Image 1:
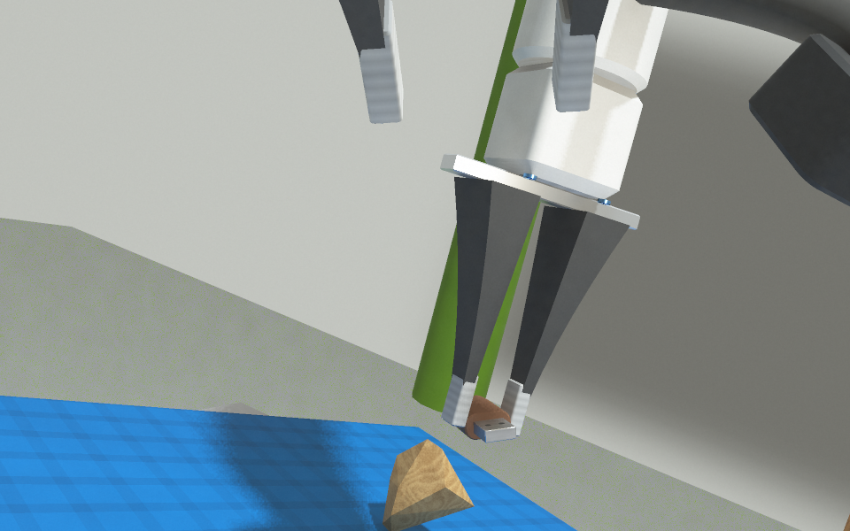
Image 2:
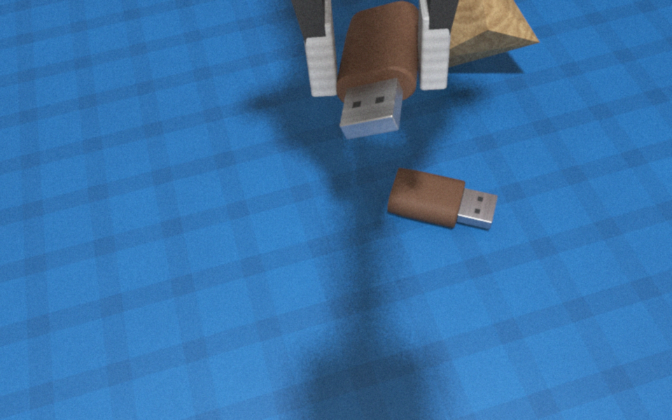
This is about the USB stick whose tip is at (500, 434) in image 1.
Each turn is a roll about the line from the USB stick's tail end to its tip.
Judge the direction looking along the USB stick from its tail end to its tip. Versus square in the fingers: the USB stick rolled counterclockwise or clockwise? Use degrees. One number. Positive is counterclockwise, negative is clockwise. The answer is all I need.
-18
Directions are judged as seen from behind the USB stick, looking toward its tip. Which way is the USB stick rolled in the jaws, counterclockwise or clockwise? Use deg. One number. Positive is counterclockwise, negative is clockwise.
-18
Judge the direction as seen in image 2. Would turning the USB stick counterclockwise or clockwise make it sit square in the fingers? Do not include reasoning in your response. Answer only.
clockwise
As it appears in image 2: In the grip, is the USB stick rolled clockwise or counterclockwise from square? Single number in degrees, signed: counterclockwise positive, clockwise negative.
+18
